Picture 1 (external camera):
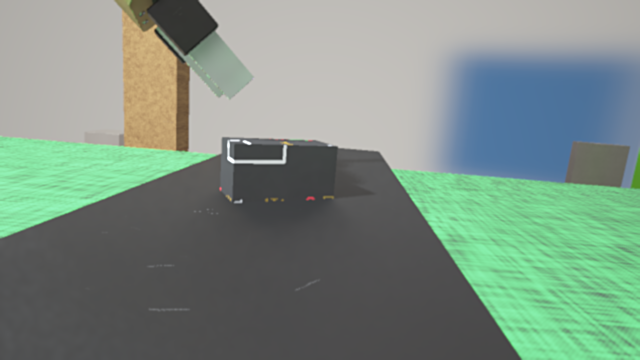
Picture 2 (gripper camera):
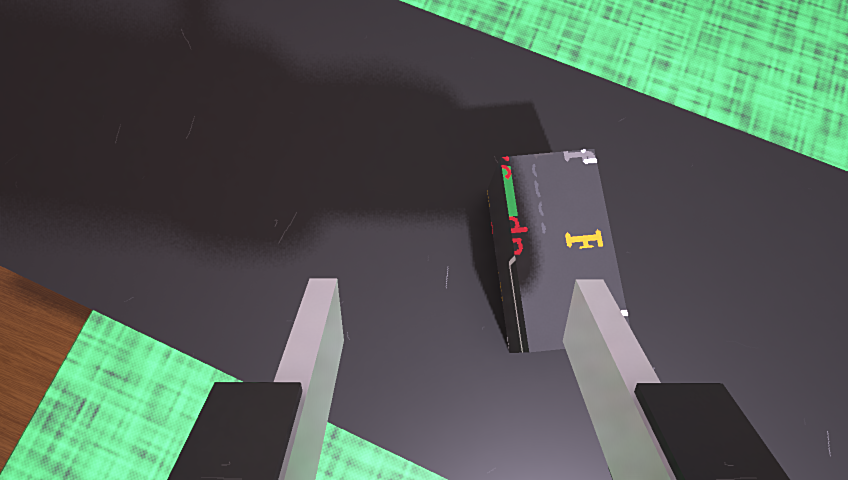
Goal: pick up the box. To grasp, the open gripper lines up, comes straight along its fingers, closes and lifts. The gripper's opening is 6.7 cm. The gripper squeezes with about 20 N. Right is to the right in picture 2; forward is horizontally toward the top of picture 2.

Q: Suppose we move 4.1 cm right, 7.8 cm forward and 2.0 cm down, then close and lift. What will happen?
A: The fingers miss it, and close on air.

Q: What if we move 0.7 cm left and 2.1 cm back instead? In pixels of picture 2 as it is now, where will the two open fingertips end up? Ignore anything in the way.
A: (314, 384) and (550, 385)

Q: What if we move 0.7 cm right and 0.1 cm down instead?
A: (366, 310) and (591, 311)
